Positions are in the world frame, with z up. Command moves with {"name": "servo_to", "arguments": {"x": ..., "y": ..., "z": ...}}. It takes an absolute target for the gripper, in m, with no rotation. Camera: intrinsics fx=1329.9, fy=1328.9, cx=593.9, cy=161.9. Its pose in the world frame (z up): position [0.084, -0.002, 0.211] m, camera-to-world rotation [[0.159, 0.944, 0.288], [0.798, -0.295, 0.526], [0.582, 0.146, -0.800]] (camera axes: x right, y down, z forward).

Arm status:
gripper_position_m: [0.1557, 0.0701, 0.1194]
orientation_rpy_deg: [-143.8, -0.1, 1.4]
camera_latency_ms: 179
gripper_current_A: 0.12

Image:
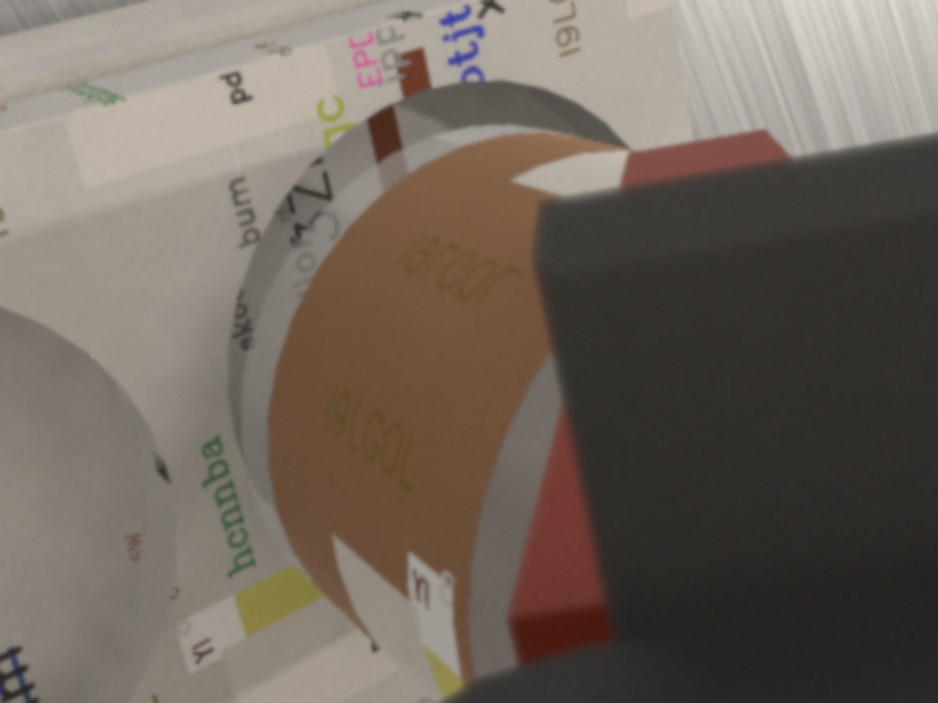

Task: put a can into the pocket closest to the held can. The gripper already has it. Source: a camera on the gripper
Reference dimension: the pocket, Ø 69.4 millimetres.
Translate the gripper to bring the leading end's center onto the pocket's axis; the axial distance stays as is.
{"name": "servo_to", "arguments": {"x": 0.1555, "y": 0.0757, "z": 0.1194}}
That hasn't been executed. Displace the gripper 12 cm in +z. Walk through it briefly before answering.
Now at [0.1557, 0.0701, 0.1194]
Move by [0.0000, 0.0000, 0.1200]
x: 0.1557 + 0.0000 = 0.1557
y: 0.0701 + 0.0000 = 0.0701
z: 0.1194 + 0.1200 = 0.2394
Answer: {"name": "servo_to", "arguments": {"x": 0.1557, "y": 0.0701, "z": 0.2394}}
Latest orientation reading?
[-143.8, -0.1, 1.4]
